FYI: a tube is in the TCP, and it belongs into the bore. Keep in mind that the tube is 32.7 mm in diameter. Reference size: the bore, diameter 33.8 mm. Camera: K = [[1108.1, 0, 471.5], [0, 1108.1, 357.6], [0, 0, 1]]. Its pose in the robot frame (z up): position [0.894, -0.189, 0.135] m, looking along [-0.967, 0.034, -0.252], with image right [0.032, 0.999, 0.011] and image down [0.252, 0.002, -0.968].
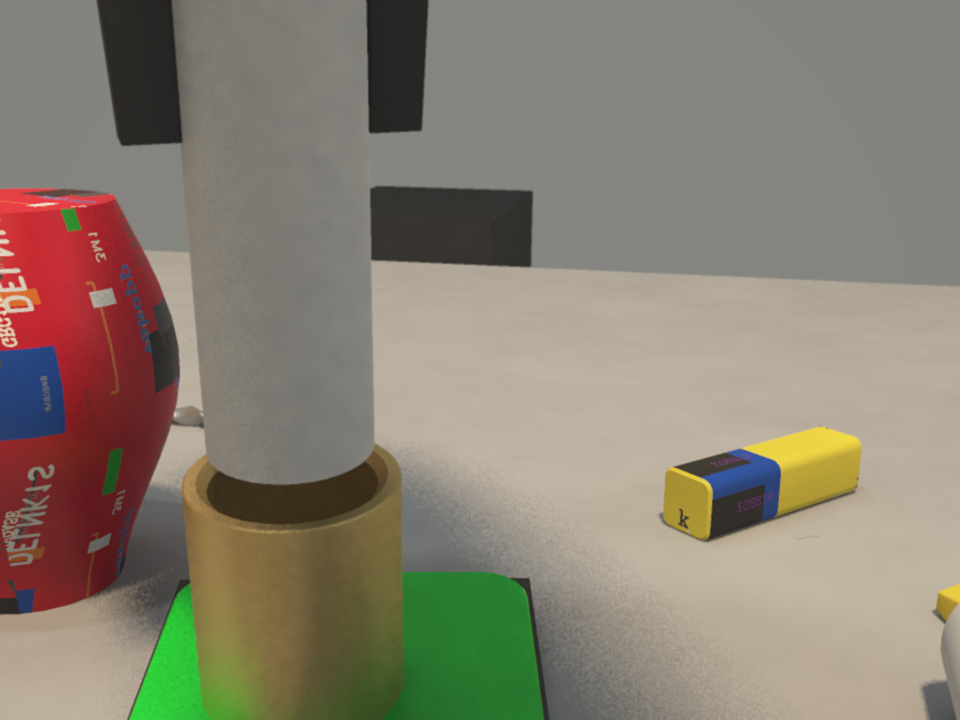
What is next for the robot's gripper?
It's lined up and straight, so slide it straight in.
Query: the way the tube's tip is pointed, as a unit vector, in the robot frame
[-0.13, 0.00, -0.99]
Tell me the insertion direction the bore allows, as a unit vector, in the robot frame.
[-0.13, 0.00, -0.99]
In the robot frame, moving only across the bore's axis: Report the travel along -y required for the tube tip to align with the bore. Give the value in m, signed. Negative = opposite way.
0.000
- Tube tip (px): (291, 444)
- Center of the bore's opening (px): (292, 475)
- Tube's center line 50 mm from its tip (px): (278, 194)
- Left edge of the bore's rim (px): (205, 481)
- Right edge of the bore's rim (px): (377, 469)
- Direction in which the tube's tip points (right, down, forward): [-0.02, 0.93, 0.37]
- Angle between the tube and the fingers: 1 degree
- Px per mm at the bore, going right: 5.1
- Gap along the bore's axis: 0.007 m
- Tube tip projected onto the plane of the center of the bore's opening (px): (292, 475)
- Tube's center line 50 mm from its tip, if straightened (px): (278, 194)
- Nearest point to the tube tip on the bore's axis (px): (291, 444)
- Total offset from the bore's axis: 0.000 m
